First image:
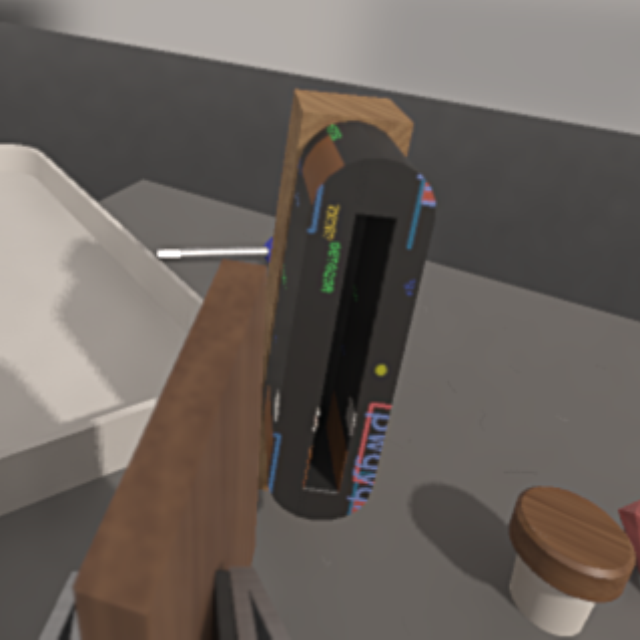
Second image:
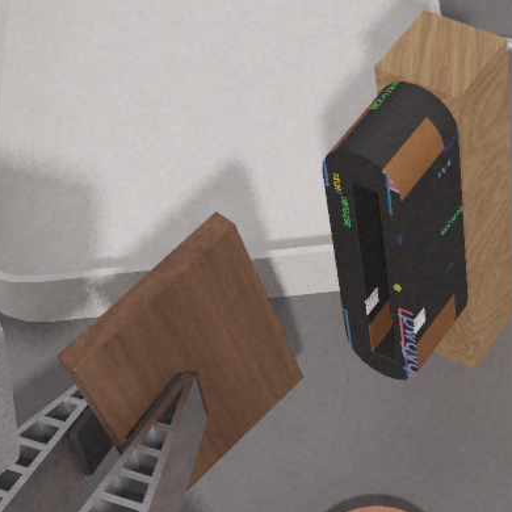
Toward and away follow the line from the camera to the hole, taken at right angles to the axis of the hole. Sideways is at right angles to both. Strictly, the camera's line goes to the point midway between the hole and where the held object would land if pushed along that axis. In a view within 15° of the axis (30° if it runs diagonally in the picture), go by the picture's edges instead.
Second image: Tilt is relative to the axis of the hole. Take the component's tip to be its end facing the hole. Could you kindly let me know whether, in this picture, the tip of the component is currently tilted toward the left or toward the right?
The tip is tilted toward the right.

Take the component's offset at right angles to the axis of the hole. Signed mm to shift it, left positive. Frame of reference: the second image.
-18 mm

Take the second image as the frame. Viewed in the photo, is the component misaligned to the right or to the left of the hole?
Left

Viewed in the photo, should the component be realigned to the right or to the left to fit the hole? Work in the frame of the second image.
Right

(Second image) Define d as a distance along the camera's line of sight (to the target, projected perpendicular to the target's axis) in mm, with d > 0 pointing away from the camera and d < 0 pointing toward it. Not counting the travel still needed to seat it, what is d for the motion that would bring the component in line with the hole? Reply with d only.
-10

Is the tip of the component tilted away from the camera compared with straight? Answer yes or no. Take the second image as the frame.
no
